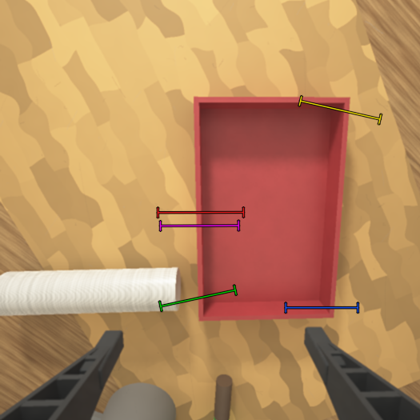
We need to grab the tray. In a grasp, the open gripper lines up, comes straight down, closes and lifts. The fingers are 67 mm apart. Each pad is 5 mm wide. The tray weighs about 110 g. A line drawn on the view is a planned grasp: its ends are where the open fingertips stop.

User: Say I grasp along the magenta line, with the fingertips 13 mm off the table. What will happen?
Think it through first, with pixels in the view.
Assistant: Open fingertips: (160, 225) and (238, 225)
Way in: clear.
The fingers overlap it by 14 mm from their tips.
Width at the pads: 3 mm
Once gripped, the pads press on it head-on.
Weight: about 110 g
Center of mass: (265, 212), 58 mm horizontally from the middle of where it's gripped
The pads can hold that.
Answer: It's held firmly, and lifts cleanly.
